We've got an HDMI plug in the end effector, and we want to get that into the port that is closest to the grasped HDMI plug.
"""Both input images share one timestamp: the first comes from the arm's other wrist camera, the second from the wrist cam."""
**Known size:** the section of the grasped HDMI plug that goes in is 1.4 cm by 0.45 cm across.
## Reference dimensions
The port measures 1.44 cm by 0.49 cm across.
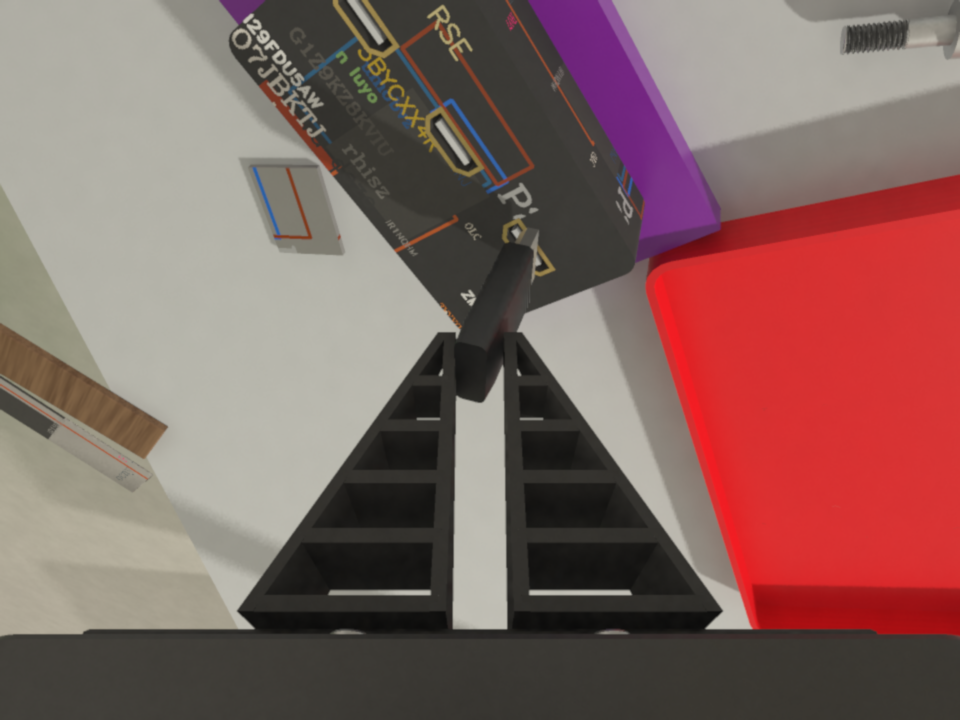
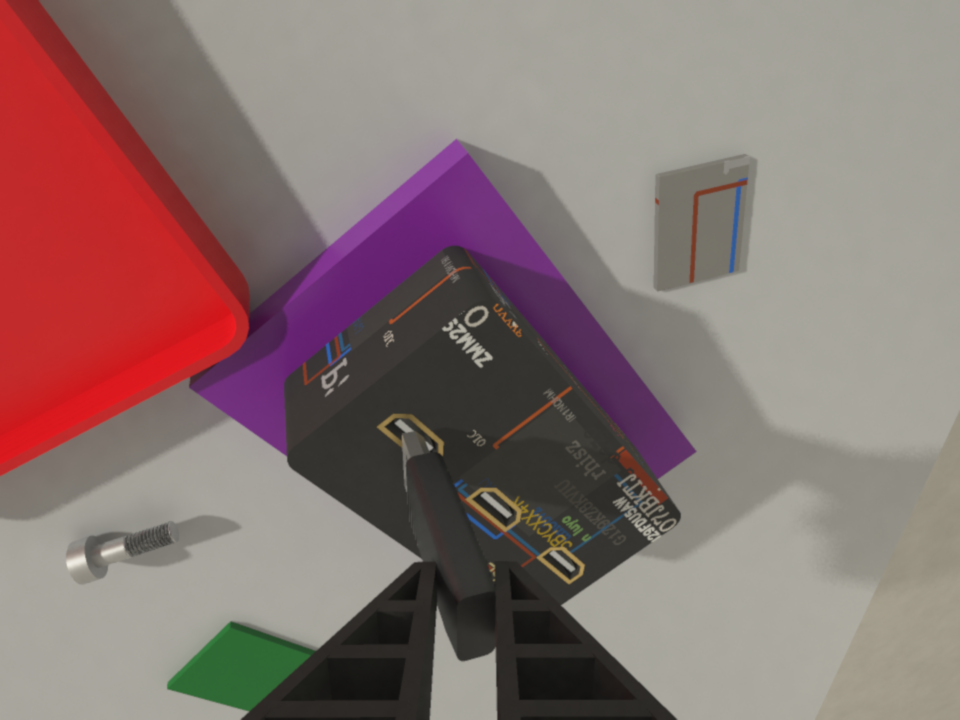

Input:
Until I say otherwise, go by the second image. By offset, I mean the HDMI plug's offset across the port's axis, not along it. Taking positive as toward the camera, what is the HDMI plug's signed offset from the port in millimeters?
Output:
-1.8 mm
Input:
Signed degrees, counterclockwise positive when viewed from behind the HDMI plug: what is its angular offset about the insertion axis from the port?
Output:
-37
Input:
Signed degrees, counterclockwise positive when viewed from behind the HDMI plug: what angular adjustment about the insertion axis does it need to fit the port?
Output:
+37
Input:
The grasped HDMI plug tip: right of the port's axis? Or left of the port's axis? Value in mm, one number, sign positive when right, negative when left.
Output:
-1.4
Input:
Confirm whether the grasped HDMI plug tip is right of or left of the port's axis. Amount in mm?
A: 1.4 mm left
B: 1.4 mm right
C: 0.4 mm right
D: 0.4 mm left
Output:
A
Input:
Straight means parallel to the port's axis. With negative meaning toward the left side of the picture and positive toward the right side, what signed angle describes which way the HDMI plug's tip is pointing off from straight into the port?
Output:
-3°
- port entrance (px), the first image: [525, 249]
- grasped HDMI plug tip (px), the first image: [527, 252]
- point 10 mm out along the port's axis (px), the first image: [516, 273]
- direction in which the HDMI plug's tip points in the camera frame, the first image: [0.31, -0.66, 0.68]
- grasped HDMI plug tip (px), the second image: [413, 457]
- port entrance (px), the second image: [415, 438]
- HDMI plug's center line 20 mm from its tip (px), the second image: [439, 525]
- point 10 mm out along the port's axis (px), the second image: [424, 469]
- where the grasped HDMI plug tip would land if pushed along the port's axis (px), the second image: [410, 446]
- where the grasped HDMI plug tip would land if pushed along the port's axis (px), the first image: [530, 243]
